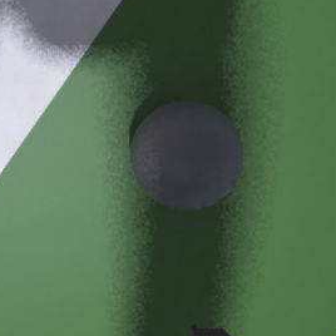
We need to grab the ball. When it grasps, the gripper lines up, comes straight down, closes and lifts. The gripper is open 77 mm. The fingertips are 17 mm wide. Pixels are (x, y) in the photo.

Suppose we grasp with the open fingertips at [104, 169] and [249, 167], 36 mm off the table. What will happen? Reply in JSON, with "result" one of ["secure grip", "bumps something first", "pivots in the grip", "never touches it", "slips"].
{"result": "secure grip"}
